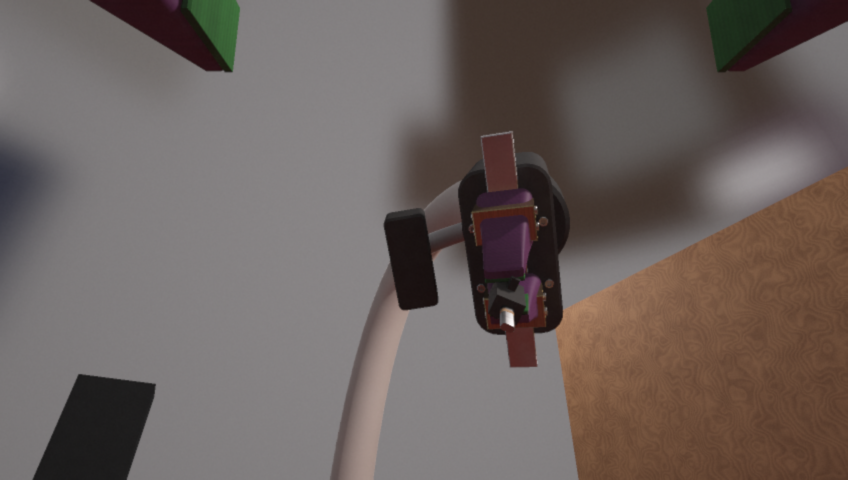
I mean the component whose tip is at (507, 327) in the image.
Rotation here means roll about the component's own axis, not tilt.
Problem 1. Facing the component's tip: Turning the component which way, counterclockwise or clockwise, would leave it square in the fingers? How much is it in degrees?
30 deg counterclockwise
